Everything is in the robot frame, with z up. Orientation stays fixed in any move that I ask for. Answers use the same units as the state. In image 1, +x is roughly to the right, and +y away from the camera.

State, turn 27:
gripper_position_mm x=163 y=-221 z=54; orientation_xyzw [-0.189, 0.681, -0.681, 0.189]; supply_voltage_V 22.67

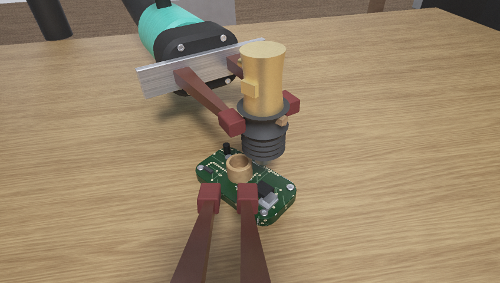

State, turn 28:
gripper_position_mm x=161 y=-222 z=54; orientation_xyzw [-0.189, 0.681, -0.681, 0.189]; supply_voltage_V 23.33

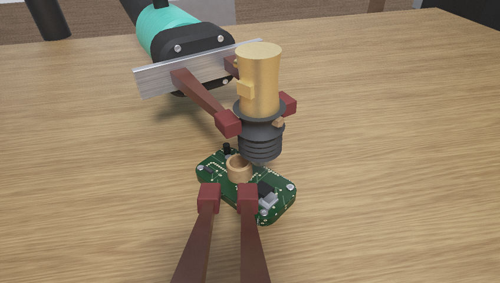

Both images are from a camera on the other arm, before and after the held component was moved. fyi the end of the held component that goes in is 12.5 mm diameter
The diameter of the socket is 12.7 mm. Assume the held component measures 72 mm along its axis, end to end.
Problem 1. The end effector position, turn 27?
x=163 y=-221 z=54
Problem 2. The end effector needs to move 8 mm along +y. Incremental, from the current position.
x=0 y=8 z=0
